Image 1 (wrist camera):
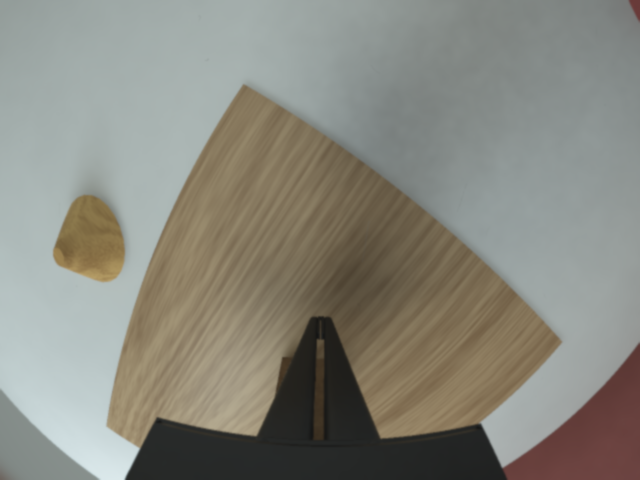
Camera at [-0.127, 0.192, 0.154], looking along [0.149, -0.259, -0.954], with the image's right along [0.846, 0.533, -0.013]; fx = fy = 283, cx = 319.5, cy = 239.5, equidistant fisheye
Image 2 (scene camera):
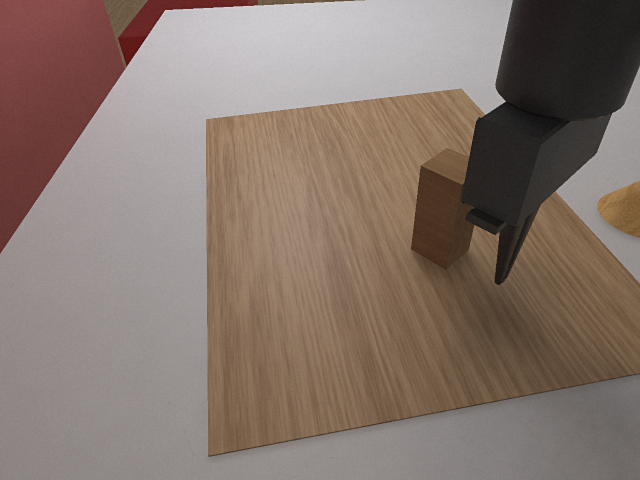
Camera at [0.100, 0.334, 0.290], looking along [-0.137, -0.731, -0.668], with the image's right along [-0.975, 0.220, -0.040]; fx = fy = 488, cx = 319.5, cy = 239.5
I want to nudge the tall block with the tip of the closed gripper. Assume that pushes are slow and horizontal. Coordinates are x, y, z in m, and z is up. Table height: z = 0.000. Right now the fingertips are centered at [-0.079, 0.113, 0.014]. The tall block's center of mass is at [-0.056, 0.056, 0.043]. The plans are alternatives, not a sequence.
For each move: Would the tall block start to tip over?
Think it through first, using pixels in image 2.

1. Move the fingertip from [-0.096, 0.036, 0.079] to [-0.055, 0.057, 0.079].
Center of mass: [446, 210]
Path: [489, 150] to [452, 173]
The push is 0.079 m up, and the edge of the base is 0.017 m past the center of mass.
Tipping takes table friction over about 0.2, and most tables have more.
Answer: Yes.

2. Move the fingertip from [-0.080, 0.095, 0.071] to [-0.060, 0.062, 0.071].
Center of mass: [446, 210]
Path: [505, 206] to [459, 184]
The push is 0.071 m up, and the edge of the base is 0.018 m past the center of mass.
Tipping takes table friction over about 0.3, and most tables have more.
Answer: Yes.
